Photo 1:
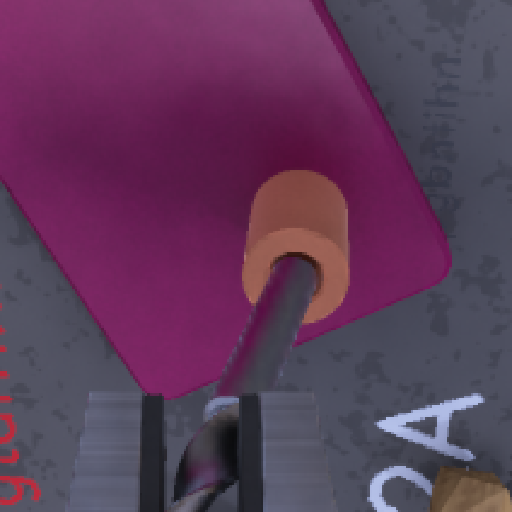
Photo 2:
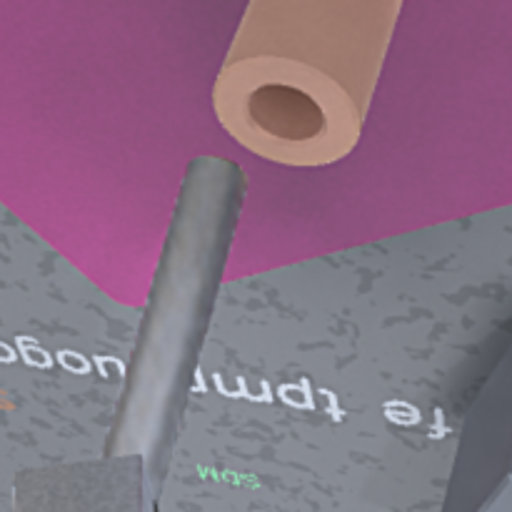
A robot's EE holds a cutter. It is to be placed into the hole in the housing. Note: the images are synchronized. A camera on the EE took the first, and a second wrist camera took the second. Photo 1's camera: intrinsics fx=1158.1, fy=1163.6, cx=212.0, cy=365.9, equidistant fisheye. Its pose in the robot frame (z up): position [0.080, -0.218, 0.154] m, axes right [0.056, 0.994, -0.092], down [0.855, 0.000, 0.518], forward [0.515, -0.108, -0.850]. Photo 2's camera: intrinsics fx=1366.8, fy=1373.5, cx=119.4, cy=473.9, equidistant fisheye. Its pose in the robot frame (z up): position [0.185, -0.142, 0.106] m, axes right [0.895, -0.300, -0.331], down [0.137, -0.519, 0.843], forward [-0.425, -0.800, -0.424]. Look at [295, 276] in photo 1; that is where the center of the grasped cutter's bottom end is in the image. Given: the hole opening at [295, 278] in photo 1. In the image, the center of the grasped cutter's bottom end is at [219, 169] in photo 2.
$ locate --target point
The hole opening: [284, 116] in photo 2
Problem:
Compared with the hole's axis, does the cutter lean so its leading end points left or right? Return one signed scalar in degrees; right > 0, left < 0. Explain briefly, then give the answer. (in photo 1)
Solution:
Leading end at [295, 276]
30 mm back along its center line: [232, 418]
If it were straight, that would be at [285, 420]
The difference has a component of 53.6 px left
At about 10.54 px/mm, that's 53.6 / 10.54 = 5.1 mm
Its tail end leans asin(5.1 / 30) = 10° that way, so its leading end points right
Answer: 10

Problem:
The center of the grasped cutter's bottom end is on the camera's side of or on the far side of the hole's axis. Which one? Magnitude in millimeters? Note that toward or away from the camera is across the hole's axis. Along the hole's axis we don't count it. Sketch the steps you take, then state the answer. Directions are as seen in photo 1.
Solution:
Photo 1: leading end at [295, 276], hole at [295, 278]
Photo 2: leading end at [219, 169], hole at [284, 116]
Let g be the gap along the axis, d the offset away from photo 1's camera, and s the offset to the right in photo 1
s ≈ 0.0 mm
In photo 1 it looks -0.3 mm out along the axis: 0.45 g + 0.89 d = -0.3
In photo 2 it looks 6.3 mm out along the axis: 0.75 g - 0.25 d - 0.61 s = 6.3
Solving: g = 7.1 mm, d = -3.9 mm
Answer: 3.9 mm to the camera's side

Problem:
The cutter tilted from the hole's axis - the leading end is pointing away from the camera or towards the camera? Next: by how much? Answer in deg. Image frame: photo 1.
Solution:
1° towards
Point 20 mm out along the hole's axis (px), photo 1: [289, 362]
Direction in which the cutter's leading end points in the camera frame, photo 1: [0.26, -0.51, 0.82]
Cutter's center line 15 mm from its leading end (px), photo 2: [174, 324]
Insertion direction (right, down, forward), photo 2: [0.33, -0.84, 0.42]
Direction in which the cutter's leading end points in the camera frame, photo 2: [0.27, -0.92, 0.28]
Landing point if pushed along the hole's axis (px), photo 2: [242, 112]
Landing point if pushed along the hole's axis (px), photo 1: [297, 250]

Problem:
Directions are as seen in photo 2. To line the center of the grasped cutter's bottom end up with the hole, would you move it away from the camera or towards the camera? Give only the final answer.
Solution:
Towards

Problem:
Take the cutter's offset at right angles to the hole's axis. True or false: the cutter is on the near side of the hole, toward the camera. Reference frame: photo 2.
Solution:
False

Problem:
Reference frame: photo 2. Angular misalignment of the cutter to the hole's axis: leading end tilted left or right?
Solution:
Left

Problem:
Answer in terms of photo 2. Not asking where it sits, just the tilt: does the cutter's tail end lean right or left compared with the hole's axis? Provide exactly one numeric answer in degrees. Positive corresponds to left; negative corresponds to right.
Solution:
-5
